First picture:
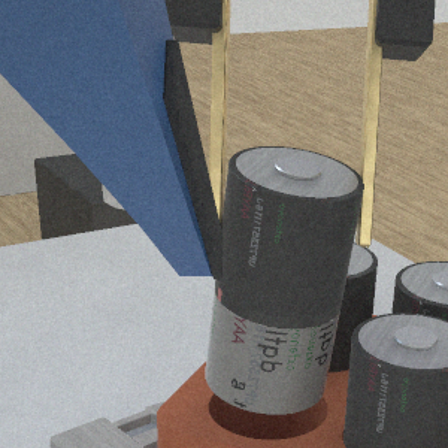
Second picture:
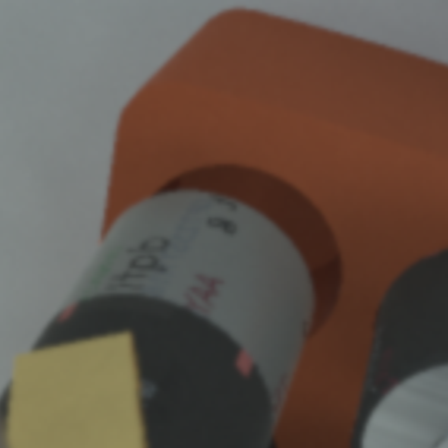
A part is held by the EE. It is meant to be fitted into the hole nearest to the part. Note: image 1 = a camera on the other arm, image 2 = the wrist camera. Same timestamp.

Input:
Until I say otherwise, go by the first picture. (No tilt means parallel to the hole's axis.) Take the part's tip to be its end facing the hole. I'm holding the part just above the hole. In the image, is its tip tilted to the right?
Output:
No
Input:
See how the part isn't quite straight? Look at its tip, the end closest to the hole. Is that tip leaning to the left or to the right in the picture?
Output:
Left
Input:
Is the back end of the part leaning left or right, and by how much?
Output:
Right, 6°
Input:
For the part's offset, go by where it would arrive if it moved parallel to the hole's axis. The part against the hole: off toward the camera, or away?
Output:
toward the camera
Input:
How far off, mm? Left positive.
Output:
1 mm
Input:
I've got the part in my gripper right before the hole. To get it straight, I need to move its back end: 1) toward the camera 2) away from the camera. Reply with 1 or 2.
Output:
2
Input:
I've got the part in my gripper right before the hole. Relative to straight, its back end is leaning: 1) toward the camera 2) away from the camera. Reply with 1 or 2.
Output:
1
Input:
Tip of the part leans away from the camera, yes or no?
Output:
Yes
